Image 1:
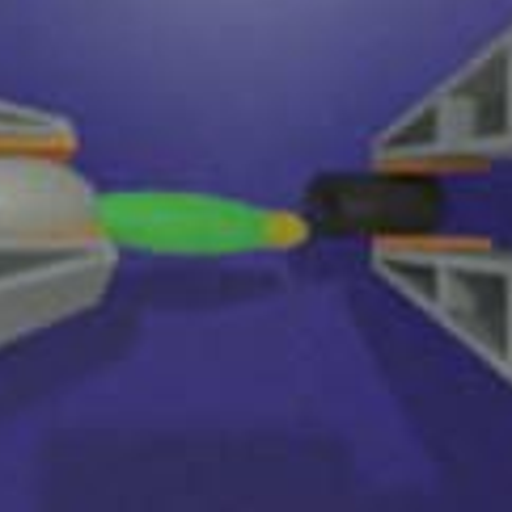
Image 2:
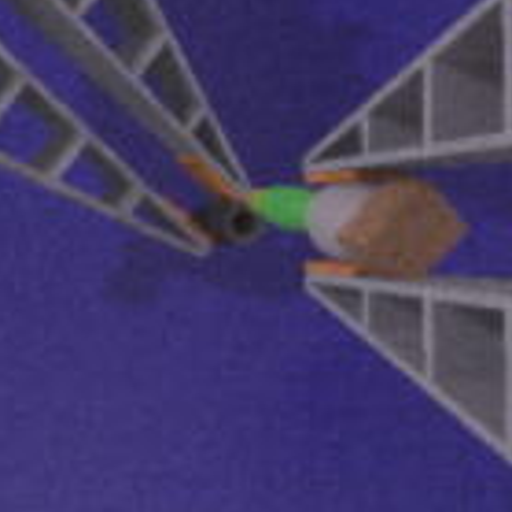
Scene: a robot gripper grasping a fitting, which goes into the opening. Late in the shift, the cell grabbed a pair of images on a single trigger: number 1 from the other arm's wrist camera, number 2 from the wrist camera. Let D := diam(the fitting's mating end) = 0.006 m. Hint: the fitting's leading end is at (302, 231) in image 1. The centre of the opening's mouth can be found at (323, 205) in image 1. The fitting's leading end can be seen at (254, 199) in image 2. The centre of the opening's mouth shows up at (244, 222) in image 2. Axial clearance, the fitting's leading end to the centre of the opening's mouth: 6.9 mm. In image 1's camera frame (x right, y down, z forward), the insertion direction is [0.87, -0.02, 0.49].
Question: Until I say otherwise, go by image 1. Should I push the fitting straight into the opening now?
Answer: Not yet. Swing the fitting's tail end 5 degrees down in the image and 4 degrees toward the camera, pivoting on its tip. Move the fitting 4.3 mm up in the image and 3.4 mm away from the camera. Then slide it straight in.
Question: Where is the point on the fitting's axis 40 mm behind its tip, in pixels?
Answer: (72, 215)
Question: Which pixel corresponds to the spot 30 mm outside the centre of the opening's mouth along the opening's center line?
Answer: (168, 209)
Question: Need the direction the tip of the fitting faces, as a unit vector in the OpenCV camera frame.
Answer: [0.90, 0.07, 0.42]
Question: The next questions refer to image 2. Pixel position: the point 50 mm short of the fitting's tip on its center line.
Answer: (359, 223)
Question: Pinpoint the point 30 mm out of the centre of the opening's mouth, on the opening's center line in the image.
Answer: (298, 221)
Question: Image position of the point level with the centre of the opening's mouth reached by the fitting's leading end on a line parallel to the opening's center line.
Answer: (243, 200)
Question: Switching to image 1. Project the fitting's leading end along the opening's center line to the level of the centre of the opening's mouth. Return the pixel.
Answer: (335, 230)
